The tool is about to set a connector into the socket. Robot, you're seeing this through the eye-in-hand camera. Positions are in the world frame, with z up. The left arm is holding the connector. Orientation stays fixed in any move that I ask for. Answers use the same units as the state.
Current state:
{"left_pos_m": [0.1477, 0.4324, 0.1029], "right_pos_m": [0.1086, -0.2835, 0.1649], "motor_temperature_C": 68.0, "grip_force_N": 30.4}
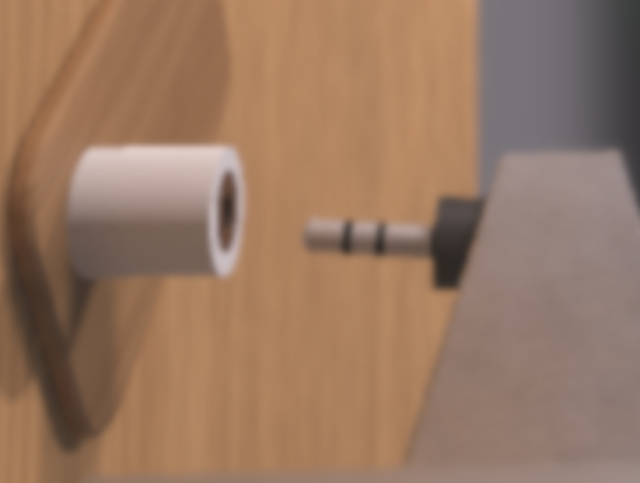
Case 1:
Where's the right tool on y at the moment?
-0.2835 m

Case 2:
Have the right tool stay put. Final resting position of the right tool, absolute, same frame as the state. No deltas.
[0.1086, -0.2835, 0.1649]
